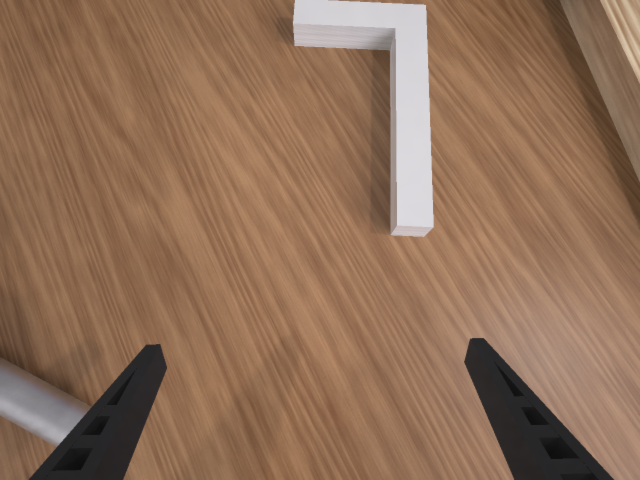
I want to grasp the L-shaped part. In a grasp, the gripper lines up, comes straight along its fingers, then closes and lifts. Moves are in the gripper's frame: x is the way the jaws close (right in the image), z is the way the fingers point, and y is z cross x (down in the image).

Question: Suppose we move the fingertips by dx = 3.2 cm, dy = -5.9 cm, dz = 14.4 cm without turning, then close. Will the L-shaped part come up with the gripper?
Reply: Yes

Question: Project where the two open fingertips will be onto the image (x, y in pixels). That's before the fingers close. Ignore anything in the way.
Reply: (294, 65) and (449, 64)

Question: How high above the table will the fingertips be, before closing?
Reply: 1.8 cm

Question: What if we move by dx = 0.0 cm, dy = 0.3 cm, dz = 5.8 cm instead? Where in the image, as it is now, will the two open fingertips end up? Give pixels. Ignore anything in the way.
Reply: (213, 252) and (414, 249)

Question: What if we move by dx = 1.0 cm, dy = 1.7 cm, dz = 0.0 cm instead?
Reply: (212, 397) and (491, 391)
